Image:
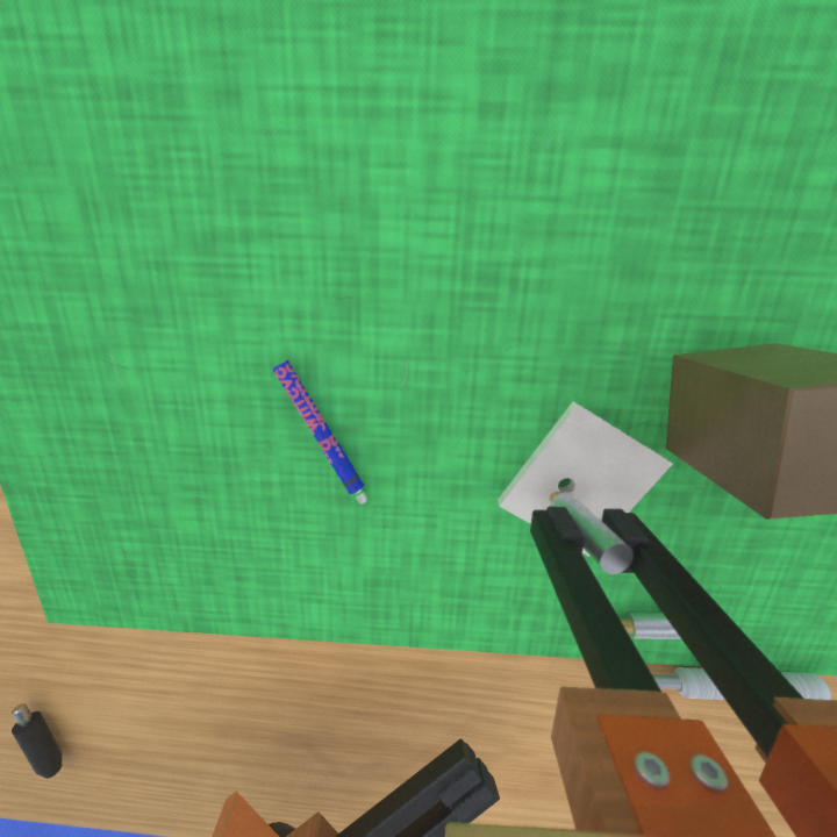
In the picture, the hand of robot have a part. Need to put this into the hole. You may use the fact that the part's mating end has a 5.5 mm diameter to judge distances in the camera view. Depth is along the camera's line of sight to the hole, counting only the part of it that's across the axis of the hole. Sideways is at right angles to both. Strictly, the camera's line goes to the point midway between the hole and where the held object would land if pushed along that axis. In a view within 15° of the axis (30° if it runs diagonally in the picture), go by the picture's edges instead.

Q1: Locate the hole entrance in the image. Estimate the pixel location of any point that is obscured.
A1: [566, 486]
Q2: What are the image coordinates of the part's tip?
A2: [556, 497]
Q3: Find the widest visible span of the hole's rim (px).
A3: 18 px
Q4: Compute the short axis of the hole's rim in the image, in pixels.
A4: 15 px
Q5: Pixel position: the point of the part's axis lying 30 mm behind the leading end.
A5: [603, 545]
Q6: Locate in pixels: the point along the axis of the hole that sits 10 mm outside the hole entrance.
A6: [575, 499]
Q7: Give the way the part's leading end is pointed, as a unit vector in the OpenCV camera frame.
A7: [-0.13, -0.29, 0.95]
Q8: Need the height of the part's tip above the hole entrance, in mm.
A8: 2.8 mm
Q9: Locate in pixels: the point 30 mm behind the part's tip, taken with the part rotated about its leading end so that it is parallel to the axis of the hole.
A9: [585, 548]
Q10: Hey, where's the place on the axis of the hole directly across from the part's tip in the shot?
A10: [569, 489]
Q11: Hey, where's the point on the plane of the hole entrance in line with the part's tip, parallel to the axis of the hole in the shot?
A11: [553, 494]
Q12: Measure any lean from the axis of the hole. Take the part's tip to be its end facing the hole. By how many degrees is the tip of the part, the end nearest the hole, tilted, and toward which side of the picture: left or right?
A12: 9° to the left
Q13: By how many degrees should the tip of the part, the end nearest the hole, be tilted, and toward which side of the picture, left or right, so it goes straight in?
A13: 9° to the right
